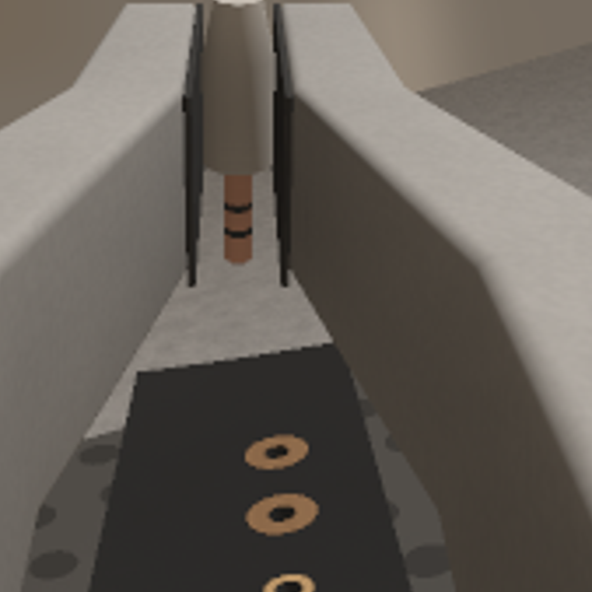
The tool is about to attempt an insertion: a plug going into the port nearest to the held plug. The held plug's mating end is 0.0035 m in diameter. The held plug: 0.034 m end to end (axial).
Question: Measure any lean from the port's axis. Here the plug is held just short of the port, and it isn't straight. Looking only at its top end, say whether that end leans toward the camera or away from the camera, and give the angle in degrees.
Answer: Toward the camera, 13°

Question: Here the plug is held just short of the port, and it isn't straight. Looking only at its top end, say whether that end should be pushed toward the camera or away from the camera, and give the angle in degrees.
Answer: Away from the camera, 13°

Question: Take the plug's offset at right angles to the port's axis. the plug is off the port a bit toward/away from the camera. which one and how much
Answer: toward, 3 mm

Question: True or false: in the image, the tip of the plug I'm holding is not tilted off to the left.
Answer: False

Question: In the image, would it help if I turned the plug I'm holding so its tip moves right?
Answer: Yes

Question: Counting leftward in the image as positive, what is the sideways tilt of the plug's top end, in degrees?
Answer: -9°
